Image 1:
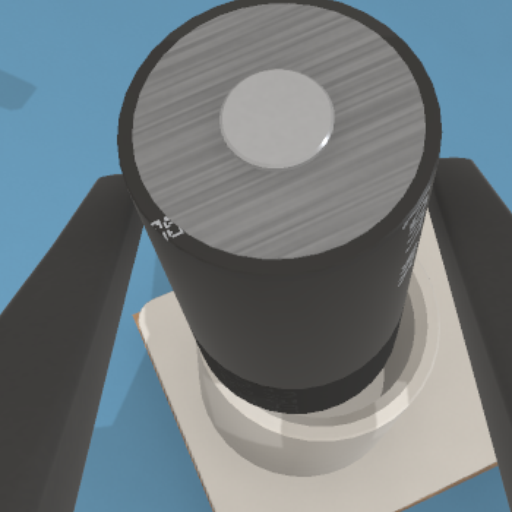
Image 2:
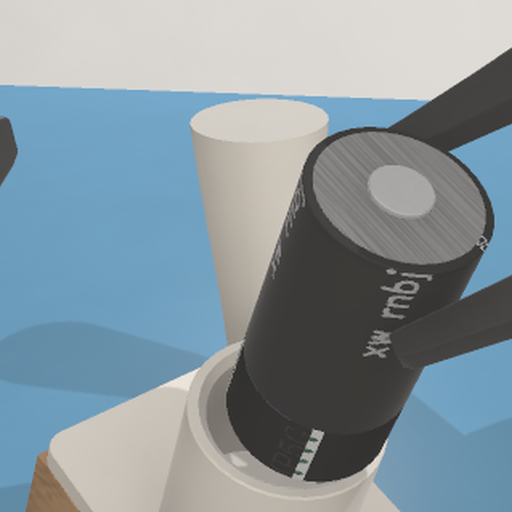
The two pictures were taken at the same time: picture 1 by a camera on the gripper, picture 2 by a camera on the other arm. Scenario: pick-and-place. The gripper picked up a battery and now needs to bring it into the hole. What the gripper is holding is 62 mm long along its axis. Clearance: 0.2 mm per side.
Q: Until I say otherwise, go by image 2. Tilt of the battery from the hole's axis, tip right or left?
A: Left

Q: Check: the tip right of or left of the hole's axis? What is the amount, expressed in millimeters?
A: Right, 3.3 mm

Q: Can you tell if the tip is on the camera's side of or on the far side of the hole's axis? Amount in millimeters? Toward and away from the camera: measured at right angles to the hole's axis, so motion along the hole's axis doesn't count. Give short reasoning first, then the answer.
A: Image 2: tip at (308, 407), hole at (289, 411)
Image 1: tip at (295, 311), hole at (317, 315)
Let g be the gap along the axis, d the offset away from image 2's camera, and s the offset to the right in image 2
s ≈ 3.3 mm
In image 2 it looks 1.8 mm out along the axis: 0.67 g + 0.74 d - 0.01 s = 1.8
In image 1 it looks -3.6 mm across the axis (right is positive): 0.98 d - 0.19 s = -3.6
Solving: g = 6.1 mm, d = -3.0 mm
Answer: Camera's side, 3.0 mm

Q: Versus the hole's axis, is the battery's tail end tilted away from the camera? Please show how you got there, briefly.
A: If it were straight, the battery would be seen about 42° from end-on
It's seen about 37° from end-on
Its tail end leans 42 - 37 = 5° towards the camera, so its tip points away from the camera
Answer: No

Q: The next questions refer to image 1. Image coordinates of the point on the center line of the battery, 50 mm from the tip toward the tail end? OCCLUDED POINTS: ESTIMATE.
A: (282, 171)

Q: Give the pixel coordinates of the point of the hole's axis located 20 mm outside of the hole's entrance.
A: (330, 273)

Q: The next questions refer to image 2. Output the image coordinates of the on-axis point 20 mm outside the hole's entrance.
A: (312, 343)

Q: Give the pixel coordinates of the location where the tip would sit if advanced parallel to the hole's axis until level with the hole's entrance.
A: (301, 427)

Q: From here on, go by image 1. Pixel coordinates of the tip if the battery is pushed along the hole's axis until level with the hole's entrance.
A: (293, 323)
